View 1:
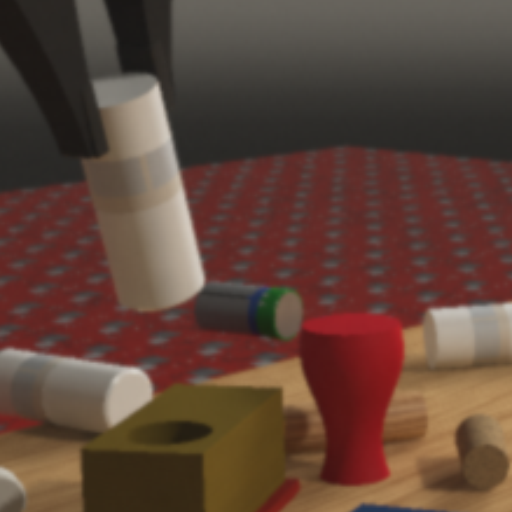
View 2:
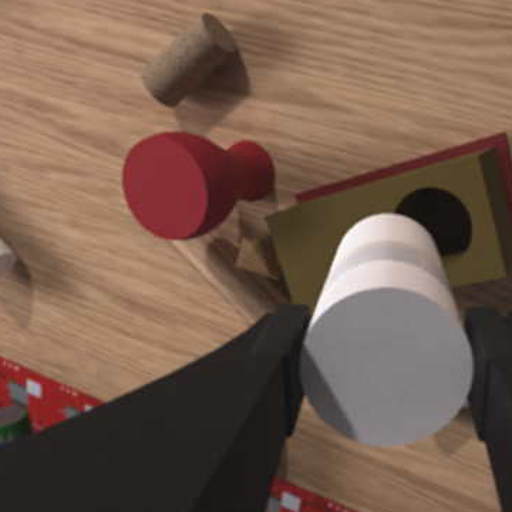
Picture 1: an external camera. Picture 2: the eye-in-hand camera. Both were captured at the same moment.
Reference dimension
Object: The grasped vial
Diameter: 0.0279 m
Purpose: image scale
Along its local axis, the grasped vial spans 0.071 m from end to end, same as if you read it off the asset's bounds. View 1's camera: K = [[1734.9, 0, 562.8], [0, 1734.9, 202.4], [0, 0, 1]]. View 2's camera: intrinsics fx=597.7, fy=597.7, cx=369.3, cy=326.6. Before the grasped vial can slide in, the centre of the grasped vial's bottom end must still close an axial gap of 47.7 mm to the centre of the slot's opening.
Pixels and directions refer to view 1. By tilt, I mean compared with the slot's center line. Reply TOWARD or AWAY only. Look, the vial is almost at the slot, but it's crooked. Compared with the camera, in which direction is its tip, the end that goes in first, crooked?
AWAY
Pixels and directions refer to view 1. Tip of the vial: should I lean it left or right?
Left.
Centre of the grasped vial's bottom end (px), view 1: x=161, y=291
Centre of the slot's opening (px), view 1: x=168, y=432
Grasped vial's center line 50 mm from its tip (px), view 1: x=127, y=152
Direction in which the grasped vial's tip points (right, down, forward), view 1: [0.12, 0.89, 0.43]
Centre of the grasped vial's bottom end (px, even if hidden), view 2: x=387, y=264
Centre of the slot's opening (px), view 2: x=430, y=229
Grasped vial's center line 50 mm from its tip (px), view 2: x=386, y=326
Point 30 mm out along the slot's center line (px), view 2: x=405, y=249
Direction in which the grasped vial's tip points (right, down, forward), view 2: [0.03, -0.34, 0.94]
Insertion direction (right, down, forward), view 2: [0.34, -0.34, 0.87]
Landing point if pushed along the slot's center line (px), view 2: x=431, y=229
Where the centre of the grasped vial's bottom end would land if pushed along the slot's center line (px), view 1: x=167, y=433
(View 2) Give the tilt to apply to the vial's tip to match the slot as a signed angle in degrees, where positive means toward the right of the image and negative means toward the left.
+18°
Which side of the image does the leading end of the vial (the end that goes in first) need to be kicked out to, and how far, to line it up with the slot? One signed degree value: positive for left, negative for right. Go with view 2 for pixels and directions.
-18°
